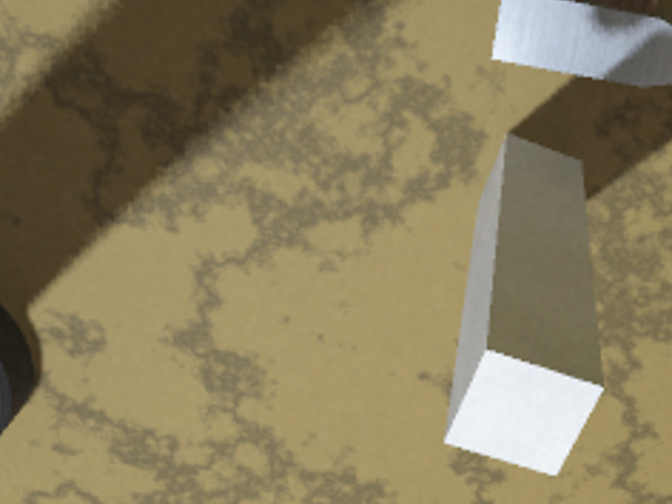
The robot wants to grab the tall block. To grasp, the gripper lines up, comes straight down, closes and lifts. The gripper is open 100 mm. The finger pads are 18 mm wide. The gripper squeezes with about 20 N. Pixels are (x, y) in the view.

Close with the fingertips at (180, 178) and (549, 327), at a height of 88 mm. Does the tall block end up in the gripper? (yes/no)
no
